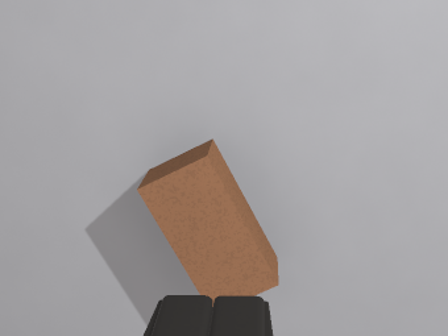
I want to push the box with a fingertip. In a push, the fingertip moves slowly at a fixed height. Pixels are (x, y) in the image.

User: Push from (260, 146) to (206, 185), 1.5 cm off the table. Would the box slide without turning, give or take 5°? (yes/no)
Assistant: no
